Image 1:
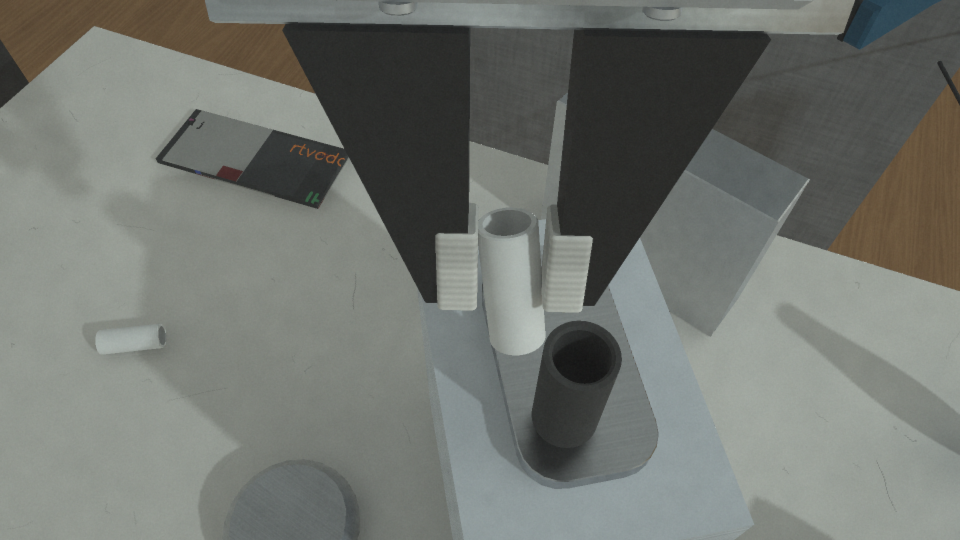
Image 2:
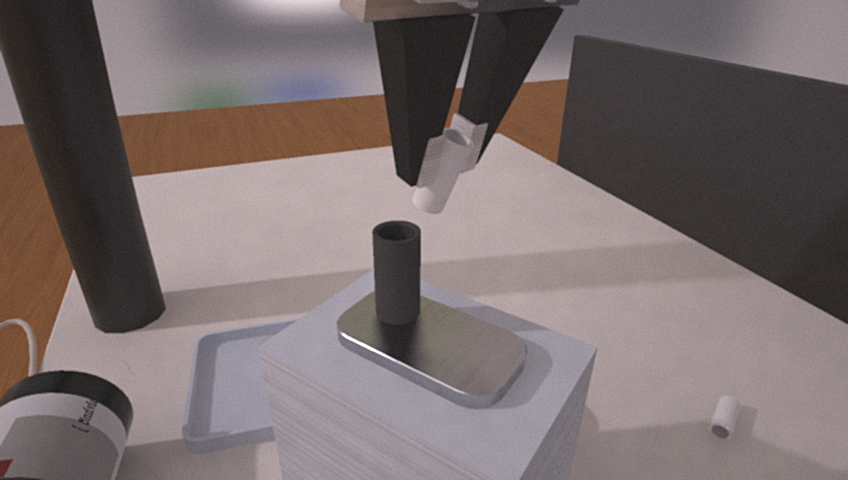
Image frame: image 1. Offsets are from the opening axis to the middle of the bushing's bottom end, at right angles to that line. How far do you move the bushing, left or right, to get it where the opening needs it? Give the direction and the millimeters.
14 mm right
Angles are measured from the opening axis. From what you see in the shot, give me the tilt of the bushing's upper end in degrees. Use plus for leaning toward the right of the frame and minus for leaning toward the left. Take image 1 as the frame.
-11°
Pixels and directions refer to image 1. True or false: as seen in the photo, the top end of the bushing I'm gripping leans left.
True
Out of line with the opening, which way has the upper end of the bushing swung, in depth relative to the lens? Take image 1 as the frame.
Away from the lens
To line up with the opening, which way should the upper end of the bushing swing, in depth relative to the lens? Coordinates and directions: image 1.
Toward the lens
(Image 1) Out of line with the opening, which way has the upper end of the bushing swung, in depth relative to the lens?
Away from the lens
